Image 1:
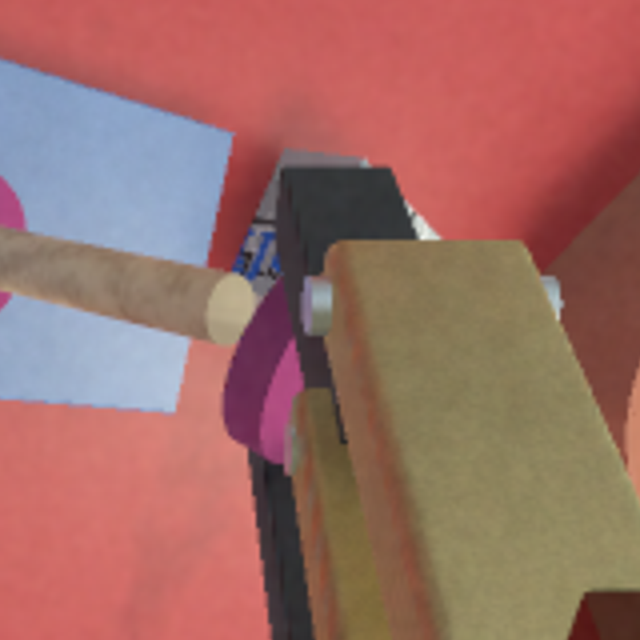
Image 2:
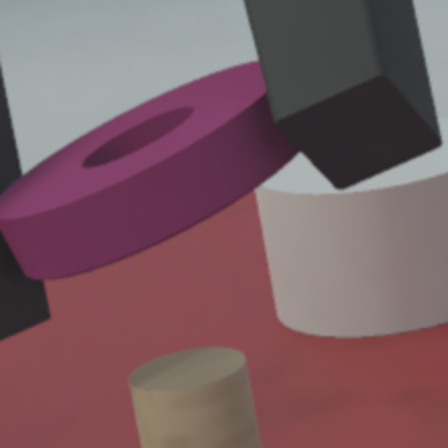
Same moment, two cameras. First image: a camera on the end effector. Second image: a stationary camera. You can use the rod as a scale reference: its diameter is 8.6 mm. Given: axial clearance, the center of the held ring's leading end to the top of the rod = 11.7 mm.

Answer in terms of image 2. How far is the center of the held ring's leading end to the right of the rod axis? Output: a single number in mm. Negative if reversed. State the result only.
1.1
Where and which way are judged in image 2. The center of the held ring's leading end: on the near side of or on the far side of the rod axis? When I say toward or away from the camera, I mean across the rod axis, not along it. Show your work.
Image 2: leading end at [171, 199], rod at [187, 368]
Image 1: leading end at [287, 346], rod at [230, 310]
Let g be the gap along the axis, d the offset away from image 2's camera, and s the offset to the right in image 2
s ≈ 1.1 mm
In image 2 it looks 12.4 mm out along the axis: 0.95 g + 0.33 d = 12.4
In image 1 it looks 2.4 mm across the axis (down is positive): 0.74 d - 0.67 s = 2.4
Solving: g = 11.6 mm, d = 4.2 mm
Answer: Far side
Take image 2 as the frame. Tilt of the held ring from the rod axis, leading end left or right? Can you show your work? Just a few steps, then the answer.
Leading end at [171, 199]
10 mm back along its center line: [107, 79]
If it were straight, that would be at [147, 68]
The difference has a component of 41.1 px left
At about 14.03 px/mm, that's 41.1 / 14.03 = 2.9 mm
Its rear end leans asin(2.9 / 10) = 17° that way, so its leading end points right
Answer: Right
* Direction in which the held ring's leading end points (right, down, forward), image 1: [-0.73, -0.44, 0.52]
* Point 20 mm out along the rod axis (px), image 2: [138, 106]
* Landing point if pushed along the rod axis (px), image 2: [198, 347]
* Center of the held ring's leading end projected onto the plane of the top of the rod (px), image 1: [206, 326]
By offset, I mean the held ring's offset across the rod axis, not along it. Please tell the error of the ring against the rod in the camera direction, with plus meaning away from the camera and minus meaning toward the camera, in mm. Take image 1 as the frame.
-3.6 mm
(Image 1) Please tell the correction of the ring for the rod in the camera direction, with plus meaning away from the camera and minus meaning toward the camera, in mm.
+3.6 mm
